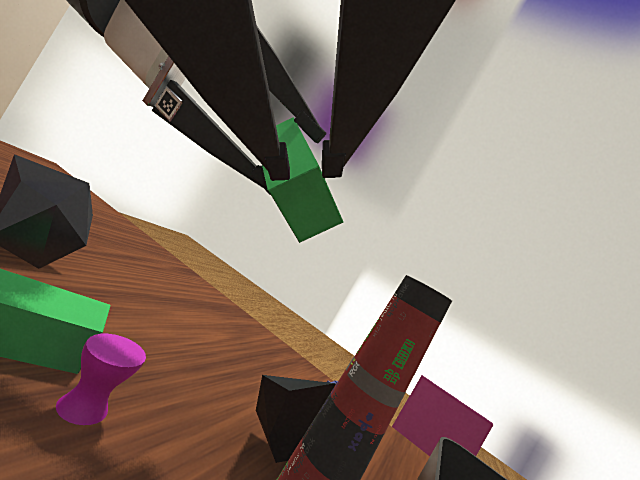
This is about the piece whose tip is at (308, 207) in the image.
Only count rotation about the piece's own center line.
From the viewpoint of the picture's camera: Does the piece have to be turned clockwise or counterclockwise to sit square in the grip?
counterclockwise
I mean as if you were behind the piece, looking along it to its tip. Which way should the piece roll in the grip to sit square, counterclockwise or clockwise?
clockwise
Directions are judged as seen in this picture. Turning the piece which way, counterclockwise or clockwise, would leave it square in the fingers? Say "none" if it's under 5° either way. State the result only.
counterclockwise
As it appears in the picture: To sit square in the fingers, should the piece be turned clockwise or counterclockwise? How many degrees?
counterclockwise, 25°
